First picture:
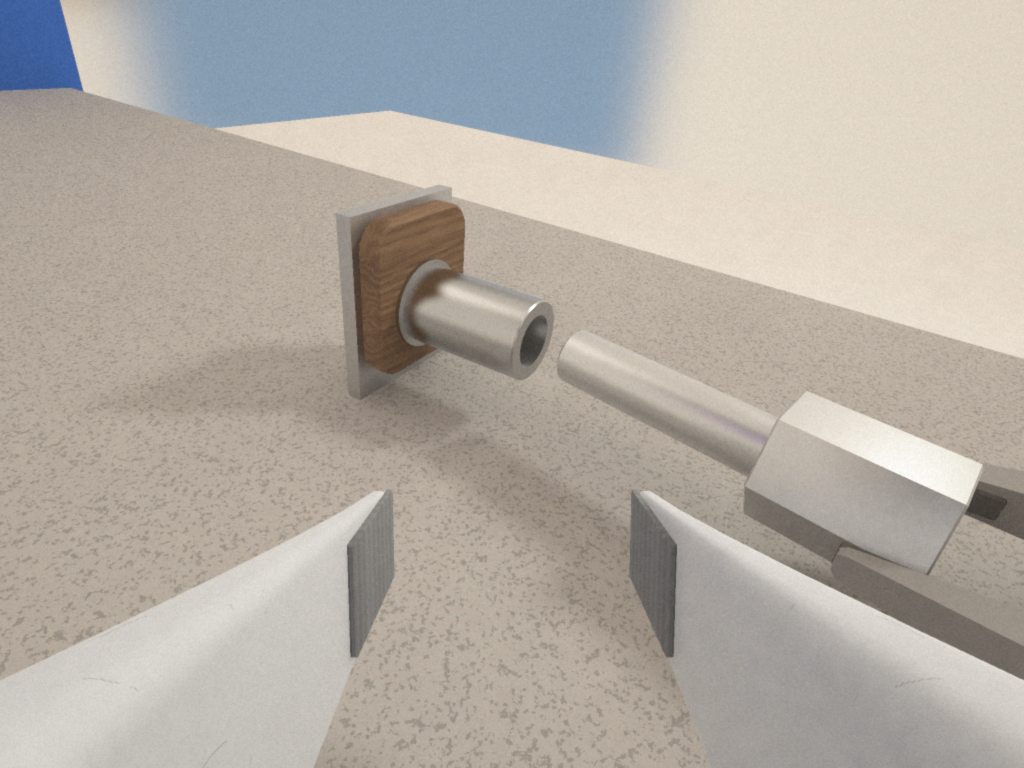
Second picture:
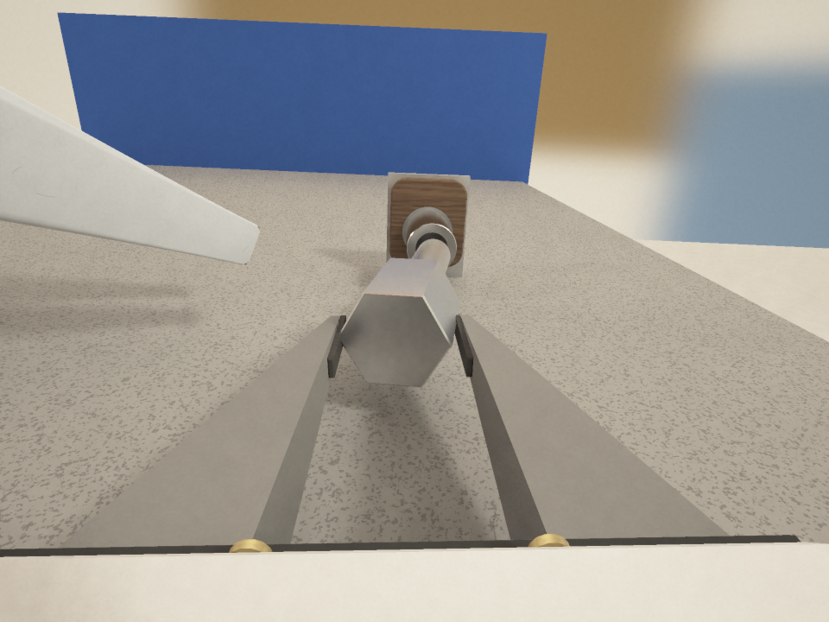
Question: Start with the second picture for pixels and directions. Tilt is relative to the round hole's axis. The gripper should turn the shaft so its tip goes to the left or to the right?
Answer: So the tip goes to the left.
